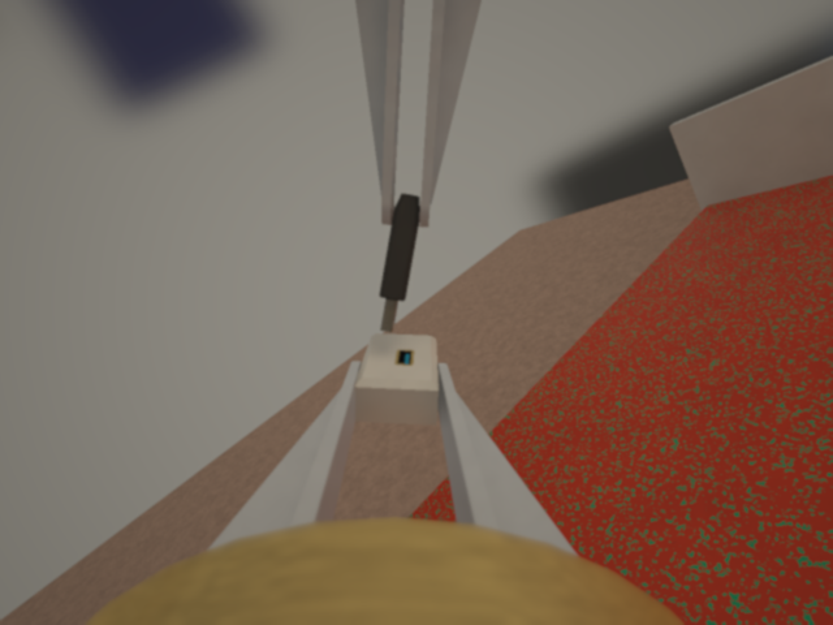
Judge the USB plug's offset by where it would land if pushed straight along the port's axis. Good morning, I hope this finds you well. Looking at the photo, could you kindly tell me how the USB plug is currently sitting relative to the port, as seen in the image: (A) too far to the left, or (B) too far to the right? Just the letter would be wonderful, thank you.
A
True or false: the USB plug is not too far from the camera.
False
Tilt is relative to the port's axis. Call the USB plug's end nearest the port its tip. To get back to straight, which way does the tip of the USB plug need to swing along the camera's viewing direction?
Away from the camera
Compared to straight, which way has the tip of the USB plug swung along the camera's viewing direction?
Toward the camera
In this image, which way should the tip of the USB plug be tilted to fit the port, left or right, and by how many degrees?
Right, 8.9 degrees
